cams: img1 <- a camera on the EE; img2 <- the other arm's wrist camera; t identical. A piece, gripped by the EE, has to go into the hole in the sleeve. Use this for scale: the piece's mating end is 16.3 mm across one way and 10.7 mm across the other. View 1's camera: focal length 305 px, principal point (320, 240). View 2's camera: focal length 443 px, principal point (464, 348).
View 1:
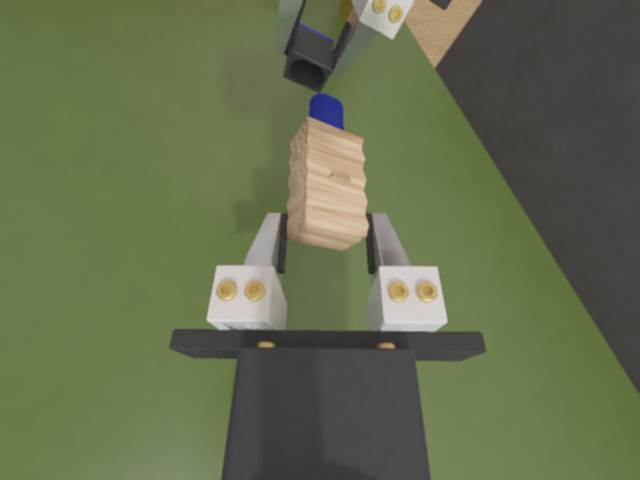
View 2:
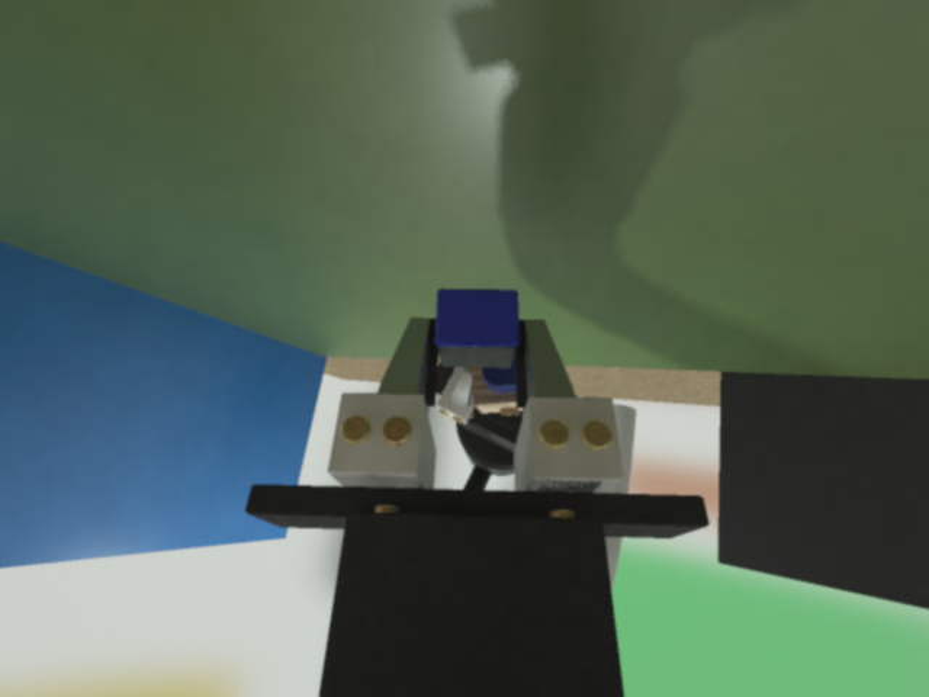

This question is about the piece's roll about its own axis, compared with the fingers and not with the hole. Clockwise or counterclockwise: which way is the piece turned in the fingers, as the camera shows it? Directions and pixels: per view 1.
clockwise
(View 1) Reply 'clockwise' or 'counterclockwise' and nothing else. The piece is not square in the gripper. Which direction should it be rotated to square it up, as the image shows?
counterclockwise
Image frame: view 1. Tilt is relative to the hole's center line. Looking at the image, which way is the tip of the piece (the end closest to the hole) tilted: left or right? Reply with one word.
left
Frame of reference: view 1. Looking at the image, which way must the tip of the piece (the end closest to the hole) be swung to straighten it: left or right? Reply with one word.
right
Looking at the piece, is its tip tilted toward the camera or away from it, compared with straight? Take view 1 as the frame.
toward
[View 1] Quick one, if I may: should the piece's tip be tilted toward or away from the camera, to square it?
Away
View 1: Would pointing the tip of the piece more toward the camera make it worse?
Yes
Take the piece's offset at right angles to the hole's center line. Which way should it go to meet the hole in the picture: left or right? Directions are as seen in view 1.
Left
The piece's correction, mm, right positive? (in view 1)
-11 mm
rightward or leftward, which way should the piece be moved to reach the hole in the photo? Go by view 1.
leftward
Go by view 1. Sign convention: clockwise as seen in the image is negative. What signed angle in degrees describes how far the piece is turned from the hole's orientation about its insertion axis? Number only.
-4.5
